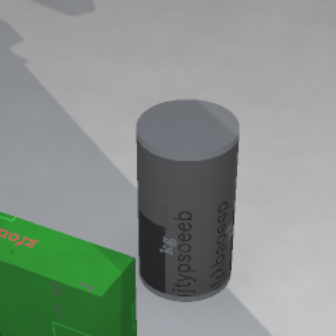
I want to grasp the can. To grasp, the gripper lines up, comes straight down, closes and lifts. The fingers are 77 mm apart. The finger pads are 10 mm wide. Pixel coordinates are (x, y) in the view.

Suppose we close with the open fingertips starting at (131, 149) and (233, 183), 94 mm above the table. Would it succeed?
Yes
